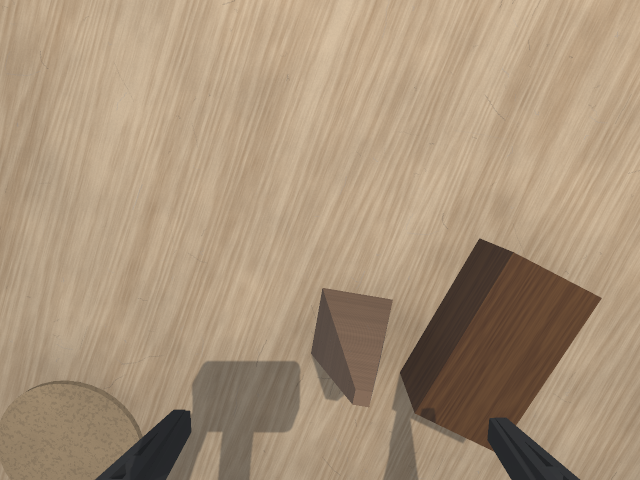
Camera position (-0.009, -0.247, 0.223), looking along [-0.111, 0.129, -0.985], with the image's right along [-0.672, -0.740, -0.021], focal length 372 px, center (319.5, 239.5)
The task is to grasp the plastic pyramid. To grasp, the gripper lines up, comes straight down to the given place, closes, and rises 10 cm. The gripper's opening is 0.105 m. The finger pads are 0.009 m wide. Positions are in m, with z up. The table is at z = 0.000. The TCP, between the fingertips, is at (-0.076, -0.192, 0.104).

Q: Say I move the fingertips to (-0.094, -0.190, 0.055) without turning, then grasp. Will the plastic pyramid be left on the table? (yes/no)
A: no

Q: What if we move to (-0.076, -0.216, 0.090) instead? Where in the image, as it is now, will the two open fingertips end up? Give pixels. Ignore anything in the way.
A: (248, 359) and (522, 365)

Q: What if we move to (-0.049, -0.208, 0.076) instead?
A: (196, 310) and (448, 315)
